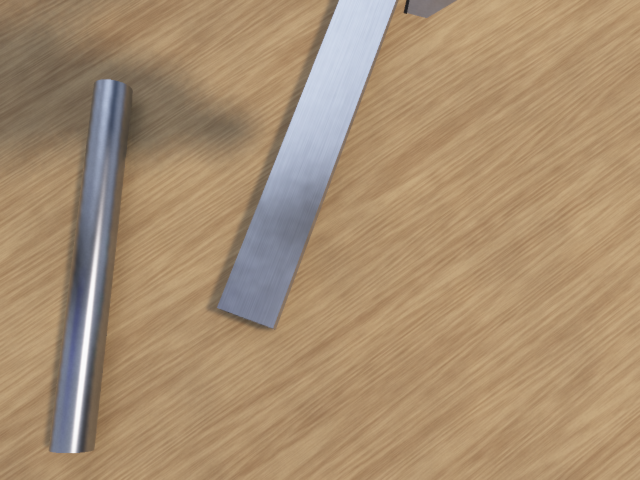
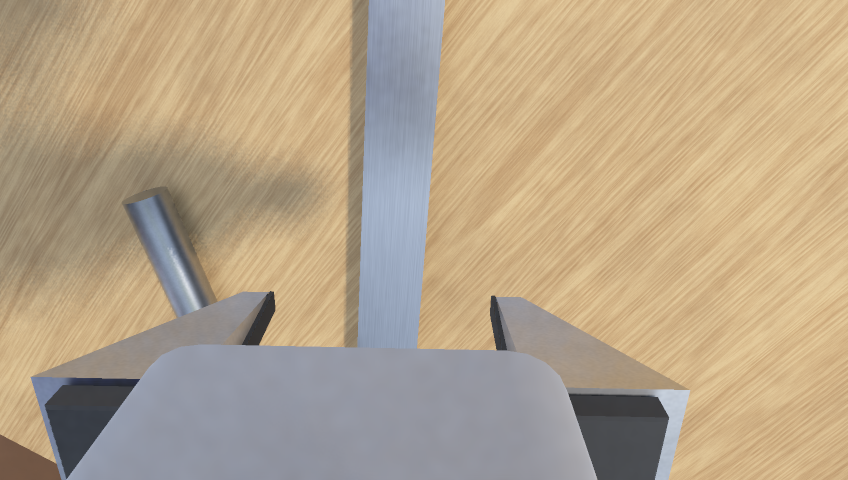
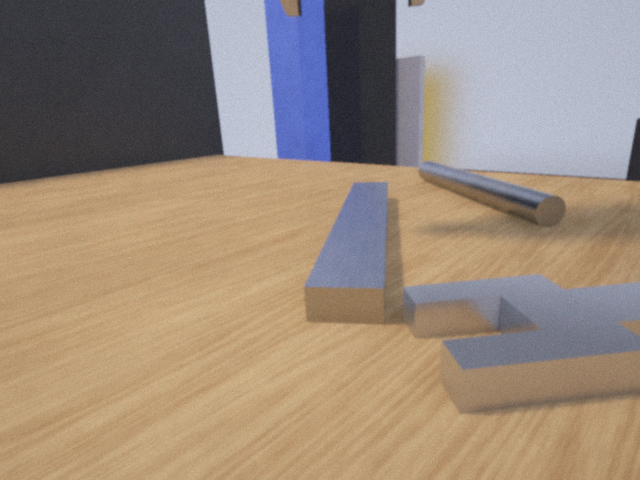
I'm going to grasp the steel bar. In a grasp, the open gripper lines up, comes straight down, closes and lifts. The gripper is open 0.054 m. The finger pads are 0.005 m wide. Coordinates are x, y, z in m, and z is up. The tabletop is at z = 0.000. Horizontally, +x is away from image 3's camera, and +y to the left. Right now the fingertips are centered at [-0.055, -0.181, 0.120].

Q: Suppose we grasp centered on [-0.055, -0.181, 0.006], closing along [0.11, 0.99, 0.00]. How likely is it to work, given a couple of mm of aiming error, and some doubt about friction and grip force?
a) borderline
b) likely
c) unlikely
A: b
